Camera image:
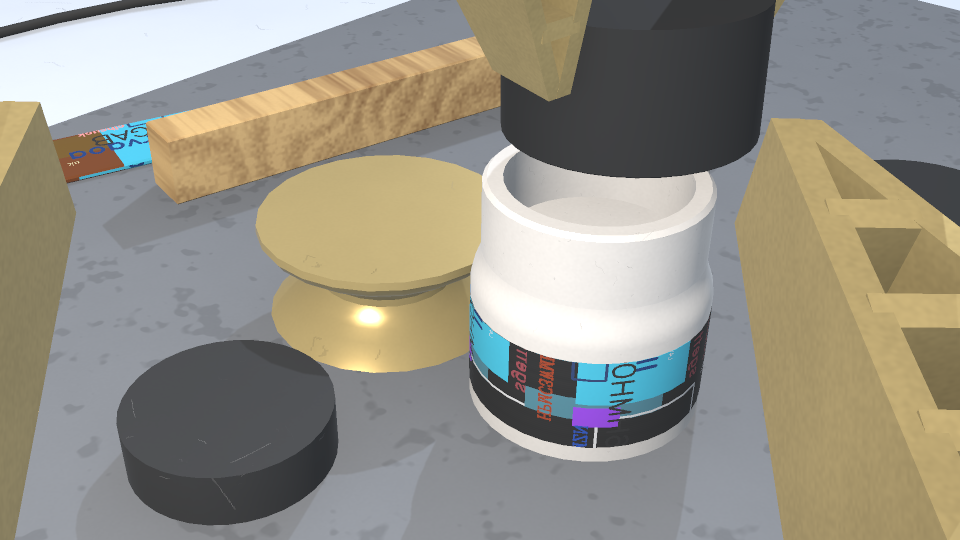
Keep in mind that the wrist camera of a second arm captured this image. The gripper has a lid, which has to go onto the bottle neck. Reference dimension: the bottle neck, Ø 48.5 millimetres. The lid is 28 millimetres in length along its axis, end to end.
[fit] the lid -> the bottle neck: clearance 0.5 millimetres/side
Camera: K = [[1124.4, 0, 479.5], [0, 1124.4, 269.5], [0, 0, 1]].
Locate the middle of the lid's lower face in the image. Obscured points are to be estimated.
(628, 125)

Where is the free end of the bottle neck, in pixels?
(599, 177)

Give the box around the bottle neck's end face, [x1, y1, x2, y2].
[487, 128, 712, 235]

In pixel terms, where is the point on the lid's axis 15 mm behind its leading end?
(632, 55)

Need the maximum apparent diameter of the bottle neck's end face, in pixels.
226

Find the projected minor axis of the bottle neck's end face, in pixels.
106

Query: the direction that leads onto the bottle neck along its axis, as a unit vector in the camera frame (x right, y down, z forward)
[-0.01, 0.84, 0.54]

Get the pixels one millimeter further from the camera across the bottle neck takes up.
2.3

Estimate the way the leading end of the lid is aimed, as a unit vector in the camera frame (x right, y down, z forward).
[0.01, 0.87, 0.49]

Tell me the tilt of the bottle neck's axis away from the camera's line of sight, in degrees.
62

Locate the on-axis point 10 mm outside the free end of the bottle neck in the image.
(602, 133)

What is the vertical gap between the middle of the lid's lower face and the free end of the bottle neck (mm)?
10

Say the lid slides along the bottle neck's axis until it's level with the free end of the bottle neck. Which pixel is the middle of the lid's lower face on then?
(624, 167)

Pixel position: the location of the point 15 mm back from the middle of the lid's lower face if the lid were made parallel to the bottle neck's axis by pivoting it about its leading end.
(634, 56)

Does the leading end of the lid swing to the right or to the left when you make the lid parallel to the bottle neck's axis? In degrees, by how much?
2° left

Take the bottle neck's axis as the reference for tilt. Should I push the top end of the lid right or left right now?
Right

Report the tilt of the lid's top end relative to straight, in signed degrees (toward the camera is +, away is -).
-3°

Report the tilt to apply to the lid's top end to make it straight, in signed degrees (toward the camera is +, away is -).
+3°

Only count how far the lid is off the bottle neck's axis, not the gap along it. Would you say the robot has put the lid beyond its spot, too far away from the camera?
Yes
